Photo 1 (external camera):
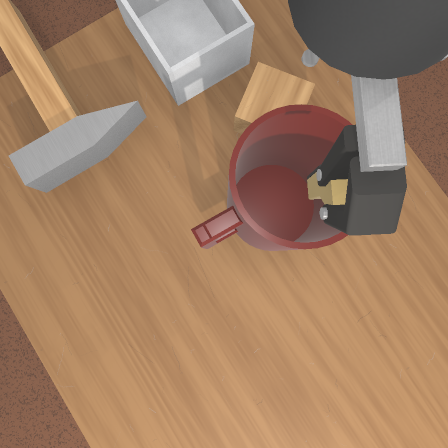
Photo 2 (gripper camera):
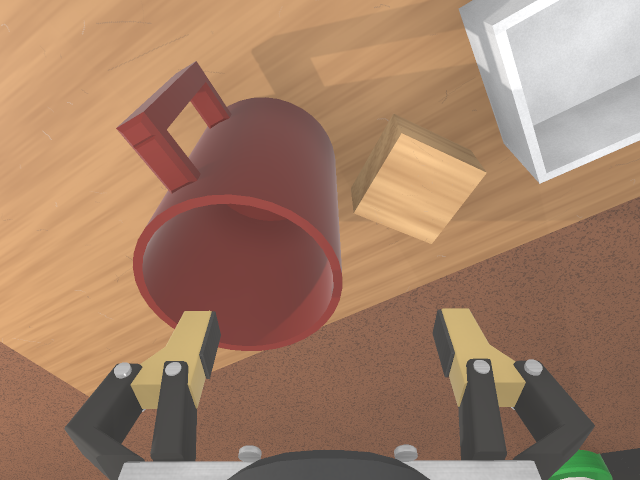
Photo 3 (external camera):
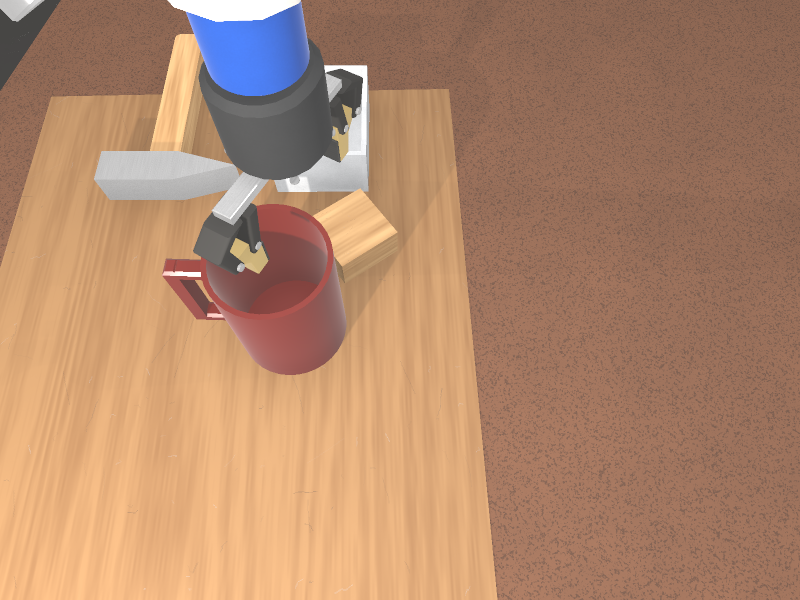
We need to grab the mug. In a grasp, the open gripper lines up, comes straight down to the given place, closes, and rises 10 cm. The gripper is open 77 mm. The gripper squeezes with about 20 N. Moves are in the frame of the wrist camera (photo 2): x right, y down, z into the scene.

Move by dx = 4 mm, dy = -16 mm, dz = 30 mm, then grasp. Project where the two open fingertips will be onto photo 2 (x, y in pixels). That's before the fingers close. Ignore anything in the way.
(243, 272) and (423, 271)

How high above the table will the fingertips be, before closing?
86 mm

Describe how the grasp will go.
It's held firmly, and lifts cleanly.

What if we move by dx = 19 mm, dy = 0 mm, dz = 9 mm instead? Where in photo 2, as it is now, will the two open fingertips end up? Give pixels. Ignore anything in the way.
(274, 317) and (478, 315)

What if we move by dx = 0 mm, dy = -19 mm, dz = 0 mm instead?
(218, 270) and (434, 268)

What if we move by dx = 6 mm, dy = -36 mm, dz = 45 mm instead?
(254, 226) and (419, 225)

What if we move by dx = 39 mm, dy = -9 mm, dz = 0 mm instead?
(327, 297) and (544, 295)

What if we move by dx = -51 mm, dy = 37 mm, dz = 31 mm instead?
(119, 393) and (296, 392)

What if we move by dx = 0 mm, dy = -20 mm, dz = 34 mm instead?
(237, 261) and (412, 259)

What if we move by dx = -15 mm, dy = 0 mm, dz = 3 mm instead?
(179, 321) and (390, 319)
